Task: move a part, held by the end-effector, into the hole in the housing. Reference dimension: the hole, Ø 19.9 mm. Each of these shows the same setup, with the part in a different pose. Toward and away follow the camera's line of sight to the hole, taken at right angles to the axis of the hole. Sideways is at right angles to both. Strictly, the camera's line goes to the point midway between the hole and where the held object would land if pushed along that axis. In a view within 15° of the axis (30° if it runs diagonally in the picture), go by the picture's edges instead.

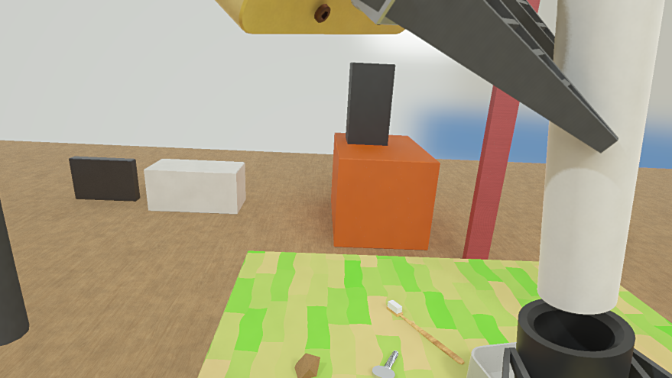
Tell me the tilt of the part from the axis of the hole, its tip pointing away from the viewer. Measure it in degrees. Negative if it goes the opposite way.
+2.4

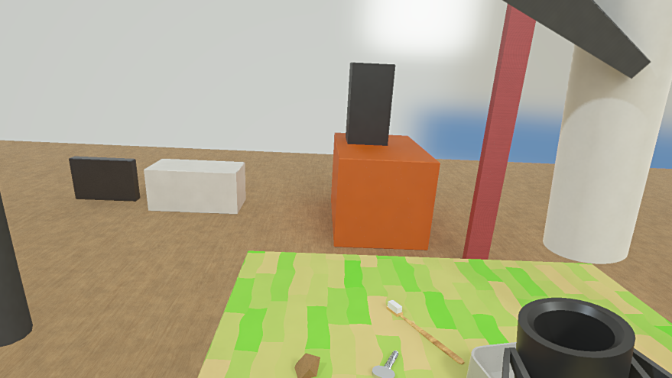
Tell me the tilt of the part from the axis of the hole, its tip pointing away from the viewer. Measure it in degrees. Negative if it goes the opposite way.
+1.1

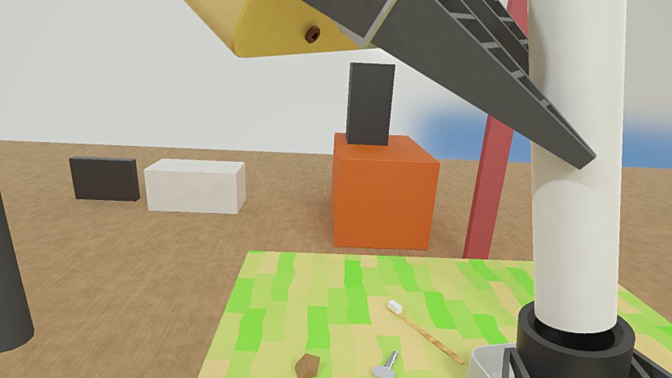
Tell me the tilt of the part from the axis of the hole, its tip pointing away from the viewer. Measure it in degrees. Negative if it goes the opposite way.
-3.9

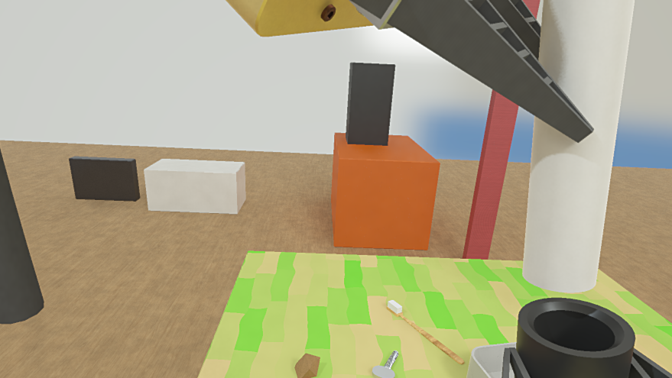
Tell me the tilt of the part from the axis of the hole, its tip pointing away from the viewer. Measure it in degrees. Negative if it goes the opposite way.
-3.2

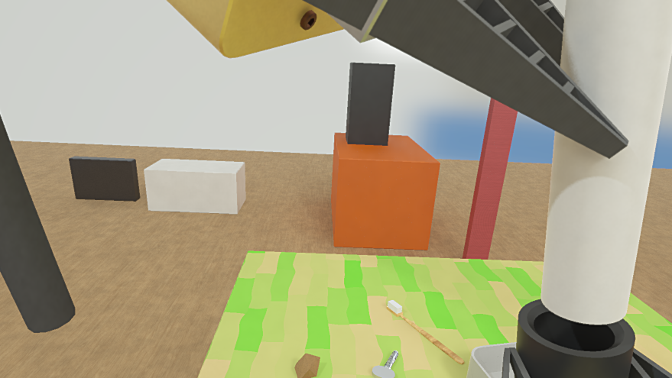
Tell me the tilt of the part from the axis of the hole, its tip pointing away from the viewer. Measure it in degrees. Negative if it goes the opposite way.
+0.8

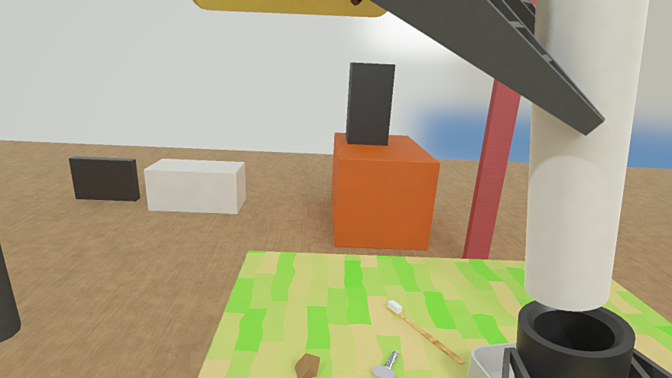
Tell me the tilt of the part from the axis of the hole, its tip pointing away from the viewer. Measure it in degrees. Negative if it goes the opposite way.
+3.4

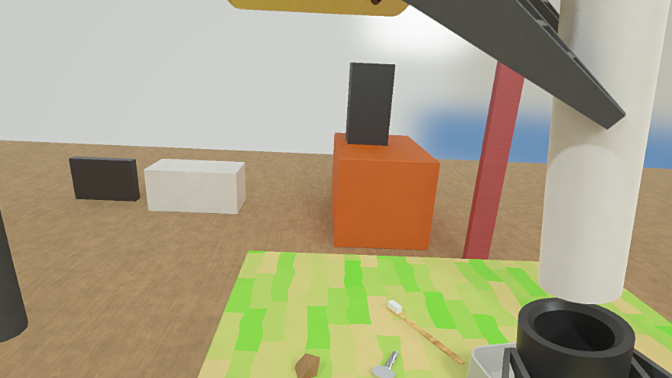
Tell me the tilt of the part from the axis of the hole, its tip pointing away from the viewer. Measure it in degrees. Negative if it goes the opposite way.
0.0

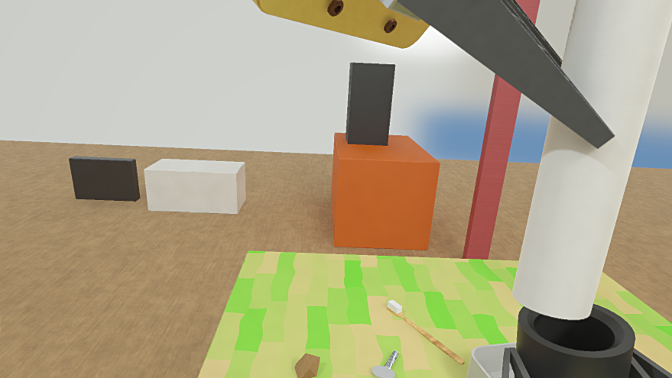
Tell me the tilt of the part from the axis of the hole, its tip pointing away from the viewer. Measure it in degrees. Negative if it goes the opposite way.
-9.2
